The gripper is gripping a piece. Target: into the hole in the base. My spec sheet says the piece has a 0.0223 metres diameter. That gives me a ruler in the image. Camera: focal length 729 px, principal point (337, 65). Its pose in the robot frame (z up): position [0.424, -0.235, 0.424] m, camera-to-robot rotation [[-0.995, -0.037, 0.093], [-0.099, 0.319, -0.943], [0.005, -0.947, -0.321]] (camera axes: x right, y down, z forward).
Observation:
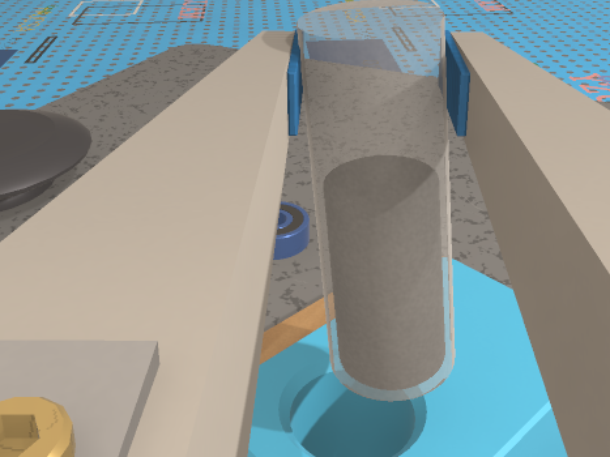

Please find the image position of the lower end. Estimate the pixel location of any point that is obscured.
(392, 358)

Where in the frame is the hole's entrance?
(352, 405)

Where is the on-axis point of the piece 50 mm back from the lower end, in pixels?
(375, 99)

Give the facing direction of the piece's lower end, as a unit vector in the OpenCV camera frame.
[0.08, 0.94, 0.32]

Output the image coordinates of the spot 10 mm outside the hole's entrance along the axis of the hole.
(353, 361)

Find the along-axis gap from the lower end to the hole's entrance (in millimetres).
10.5 mm

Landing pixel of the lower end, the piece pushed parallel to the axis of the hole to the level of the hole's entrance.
(390, 405)

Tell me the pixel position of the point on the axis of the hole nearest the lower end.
(353, 358)

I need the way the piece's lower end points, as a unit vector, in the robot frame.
[-0.08, -0.01, -1.00]

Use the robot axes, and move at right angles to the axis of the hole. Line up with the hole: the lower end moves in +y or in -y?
+y

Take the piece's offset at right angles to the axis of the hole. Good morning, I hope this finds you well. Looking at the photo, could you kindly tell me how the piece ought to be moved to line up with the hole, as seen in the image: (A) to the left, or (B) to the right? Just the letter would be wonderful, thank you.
A

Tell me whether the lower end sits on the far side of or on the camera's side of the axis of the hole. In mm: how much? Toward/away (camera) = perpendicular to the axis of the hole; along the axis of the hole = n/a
far side, 0.5 mm

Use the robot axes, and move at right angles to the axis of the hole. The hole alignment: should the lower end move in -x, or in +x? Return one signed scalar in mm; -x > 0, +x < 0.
-7.0

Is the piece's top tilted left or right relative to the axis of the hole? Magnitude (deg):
left, 4.7 degrees

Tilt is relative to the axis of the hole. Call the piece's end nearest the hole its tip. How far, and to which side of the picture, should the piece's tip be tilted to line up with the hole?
4.7° to the left

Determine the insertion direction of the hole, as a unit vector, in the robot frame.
[0.00, 0.00, -1.00]

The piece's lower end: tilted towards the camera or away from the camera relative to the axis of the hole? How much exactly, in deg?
away, 0.5 degrees
